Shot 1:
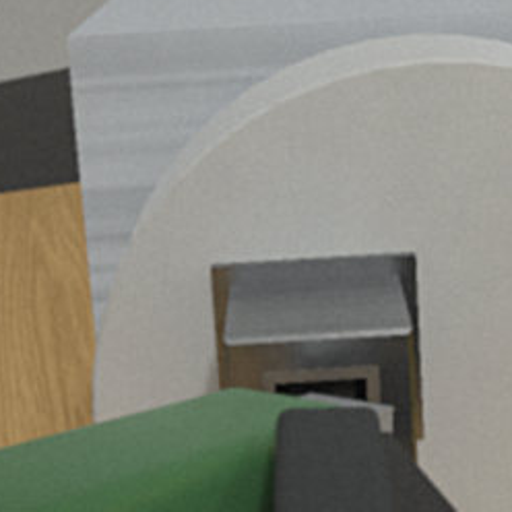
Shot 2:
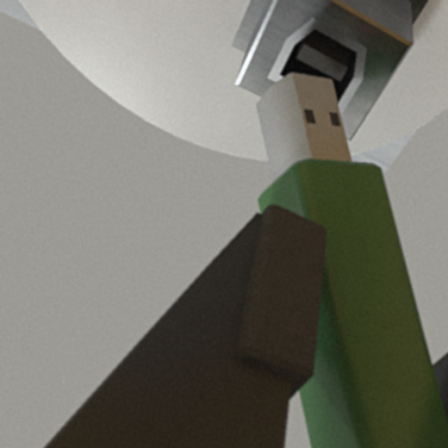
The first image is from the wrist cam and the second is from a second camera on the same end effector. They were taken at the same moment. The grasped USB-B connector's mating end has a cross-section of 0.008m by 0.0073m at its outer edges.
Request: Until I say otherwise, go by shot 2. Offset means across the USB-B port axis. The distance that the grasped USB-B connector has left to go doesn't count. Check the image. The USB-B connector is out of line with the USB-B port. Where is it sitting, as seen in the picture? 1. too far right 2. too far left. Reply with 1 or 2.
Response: 2
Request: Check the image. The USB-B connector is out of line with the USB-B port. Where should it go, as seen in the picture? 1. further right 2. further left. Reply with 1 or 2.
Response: 1
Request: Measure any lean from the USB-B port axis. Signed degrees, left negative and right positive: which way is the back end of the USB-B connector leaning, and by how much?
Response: +20°
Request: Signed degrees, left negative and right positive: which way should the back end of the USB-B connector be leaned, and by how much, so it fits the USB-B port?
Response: -20°
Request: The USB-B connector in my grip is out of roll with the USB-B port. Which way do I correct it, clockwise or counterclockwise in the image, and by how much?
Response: Counterclockwise, by 2°.
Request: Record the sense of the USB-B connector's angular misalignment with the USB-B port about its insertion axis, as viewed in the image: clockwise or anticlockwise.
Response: clockwise
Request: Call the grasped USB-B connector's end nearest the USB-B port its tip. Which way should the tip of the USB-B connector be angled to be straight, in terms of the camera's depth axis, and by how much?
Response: Away from the camera, 29°
